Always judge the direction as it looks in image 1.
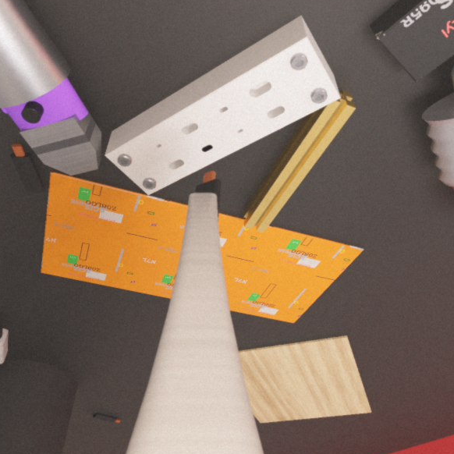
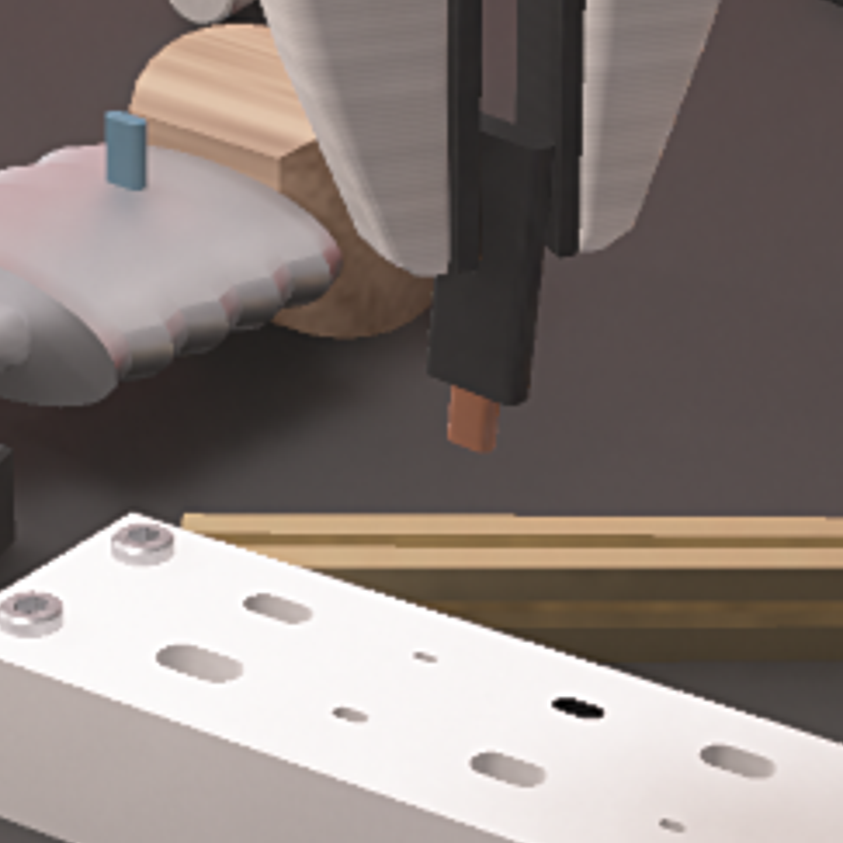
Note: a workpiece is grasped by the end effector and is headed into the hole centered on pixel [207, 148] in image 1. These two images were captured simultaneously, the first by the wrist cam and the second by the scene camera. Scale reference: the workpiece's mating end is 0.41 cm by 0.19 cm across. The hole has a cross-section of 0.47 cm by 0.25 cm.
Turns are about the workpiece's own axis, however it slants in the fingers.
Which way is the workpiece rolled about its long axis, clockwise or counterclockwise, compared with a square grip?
counterclockwise
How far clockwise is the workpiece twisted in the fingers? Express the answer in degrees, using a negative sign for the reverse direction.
-31
